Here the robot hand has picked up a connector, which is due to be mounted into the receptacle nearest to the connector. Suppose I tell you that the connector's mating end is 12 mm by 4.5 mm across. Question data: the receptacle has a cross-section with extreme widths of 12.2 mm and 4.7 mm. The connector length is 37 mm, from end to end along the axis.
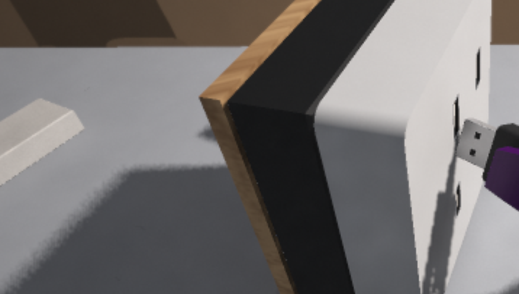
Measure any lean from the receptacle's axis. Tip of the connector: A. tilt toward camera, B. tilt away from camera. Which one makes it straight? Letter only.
A
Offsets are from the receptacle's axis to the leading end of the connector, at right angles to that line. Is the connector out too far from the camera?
Yes
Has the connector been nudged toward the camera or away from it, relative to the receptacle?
Away from it
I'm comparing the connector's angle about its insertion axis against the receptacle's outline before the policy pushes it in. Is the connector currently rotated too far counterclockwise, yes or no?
No.
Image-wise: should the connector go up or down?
Up
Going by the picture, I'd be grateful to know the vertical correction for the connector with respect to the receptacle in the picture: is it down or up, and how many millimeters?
Up, 5 mm
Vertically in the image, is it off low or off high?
Low
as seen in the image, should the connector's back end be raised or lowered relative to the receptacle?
it should be raised.
